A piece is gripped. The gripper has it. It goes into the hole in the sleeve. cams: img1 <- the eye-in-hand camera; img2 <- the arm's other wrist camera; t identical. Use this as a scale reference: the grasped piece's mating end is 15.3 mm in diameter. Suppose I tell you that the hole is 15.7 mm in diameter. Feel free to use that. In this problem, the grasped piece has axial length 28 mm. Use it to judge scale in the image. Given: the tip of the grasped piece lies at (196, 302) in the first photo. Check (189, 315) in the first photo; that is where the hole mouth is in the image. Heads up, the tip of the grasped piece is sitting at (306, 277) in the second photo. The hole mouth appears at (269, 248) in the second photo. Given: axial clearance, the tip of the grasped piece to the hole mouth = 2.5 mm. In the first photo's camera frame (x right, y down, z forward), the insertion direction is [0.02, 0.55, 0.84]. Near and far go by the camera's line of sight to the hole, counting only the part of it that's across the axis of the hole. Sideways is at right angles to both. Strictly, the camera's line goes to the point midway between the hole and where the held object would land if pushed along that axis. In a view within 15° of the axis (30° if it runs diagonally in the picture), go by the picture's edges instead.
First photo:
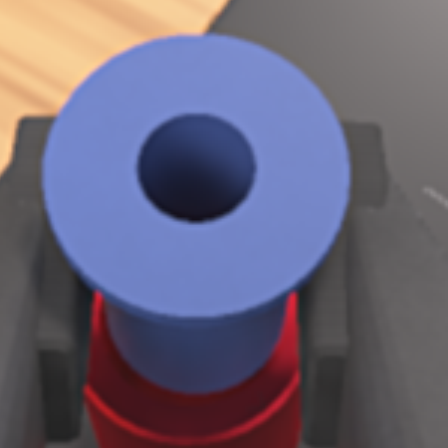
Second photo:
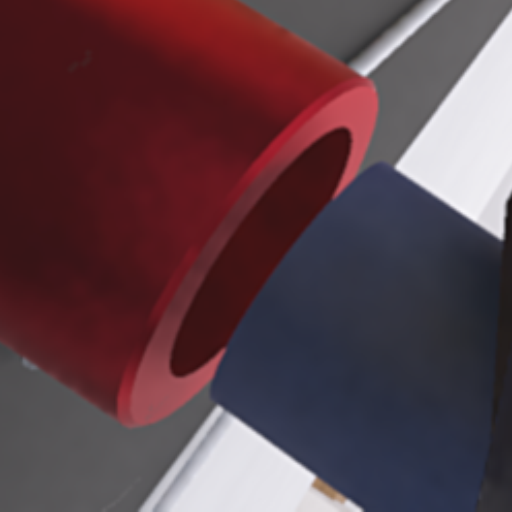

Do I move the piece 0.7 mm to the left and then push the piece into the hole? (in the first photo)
Yes. It's already straight, so go ahead.
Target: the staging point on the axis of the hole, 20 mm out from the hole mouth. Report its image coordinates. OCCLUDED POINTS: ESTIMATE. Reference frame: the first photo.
(181, 222)
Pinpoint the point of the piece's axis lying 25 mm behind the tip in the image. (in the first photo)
(196, 185)
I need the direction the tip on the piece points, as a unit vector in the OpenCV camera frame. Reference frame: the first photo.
[-0.01, 0.52, 0.85]
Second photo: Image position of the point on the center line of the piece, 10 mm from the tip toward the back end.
(453, 380)
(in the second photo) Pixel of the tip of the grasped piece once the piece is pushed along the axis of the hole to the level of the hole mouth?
(269, 253)
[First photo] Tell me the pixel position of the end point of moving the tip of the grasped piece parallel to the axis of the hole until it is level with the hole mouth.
(197, 312)
